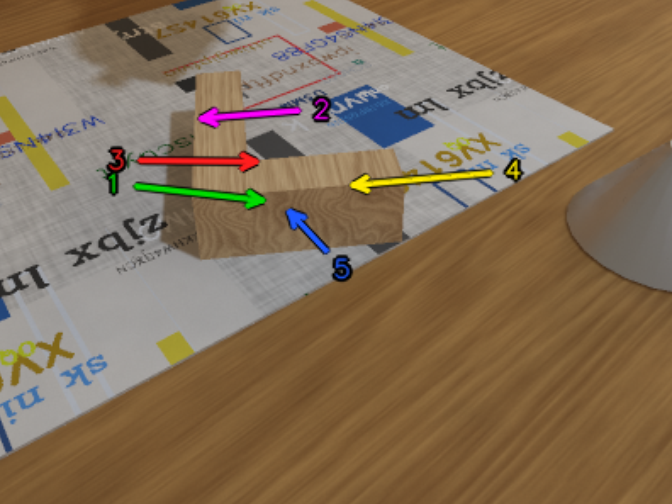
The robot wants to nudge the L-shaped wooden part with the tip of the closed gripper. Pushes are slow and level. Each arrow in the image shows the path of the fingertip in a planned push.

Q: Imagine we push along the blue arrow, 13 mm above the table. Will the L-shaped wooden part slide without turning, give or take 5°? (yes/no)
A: yes
